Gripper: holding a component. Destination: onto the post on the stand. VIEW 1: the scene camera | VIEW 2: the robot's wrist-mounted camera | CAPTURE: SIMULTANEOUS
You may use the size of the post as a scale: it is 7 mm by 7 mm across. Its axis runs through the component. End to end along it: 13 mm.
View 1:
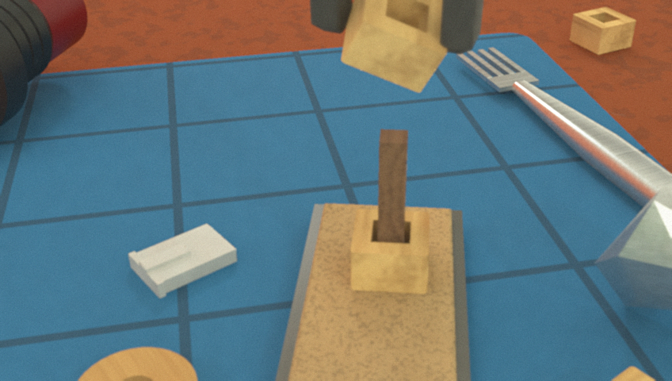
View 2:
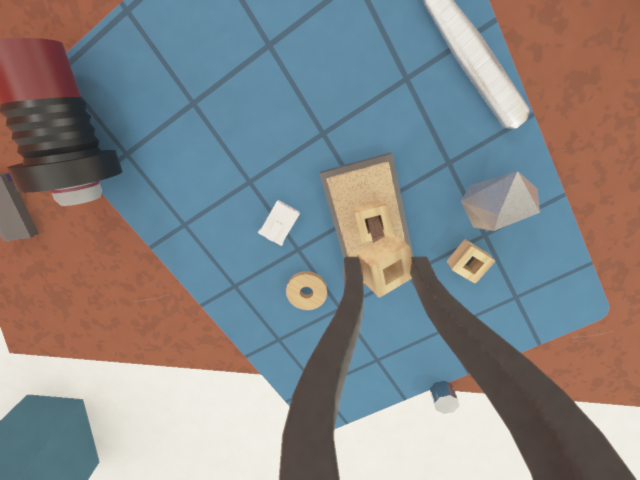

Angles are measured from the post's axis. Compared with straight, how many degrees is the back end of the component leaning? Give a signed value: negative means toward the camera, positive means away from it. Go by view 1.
-17.0°
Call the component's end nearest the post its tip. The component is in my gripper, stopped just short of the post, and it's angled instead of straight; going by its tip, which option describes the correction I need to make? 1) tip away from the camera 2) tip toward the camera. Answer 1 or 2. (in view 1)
2
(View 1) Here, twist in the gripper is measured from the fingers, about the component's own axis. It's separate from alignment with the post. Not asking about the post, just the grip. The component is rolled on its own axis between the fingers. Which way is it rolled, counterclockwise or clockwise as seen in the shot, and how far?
Counterclockwise, 16.2°
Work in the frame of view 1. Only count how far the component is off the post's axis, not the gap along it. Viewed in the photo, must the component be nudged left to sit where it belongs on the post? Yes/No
No
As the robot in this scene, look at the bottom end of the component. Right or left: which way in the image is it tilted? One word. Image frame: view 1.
left
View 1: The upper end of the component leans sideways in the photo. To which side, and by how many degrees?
Right, 24.2°
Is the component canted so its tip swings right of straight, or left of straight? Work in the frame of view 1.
Left
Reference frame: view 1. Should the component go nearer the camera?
Yes
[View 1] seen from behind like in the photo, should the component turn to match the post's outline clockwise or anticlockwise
clockwise
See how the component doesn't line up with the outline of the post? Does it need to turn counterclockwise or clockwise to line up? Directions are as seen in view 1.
clockwise
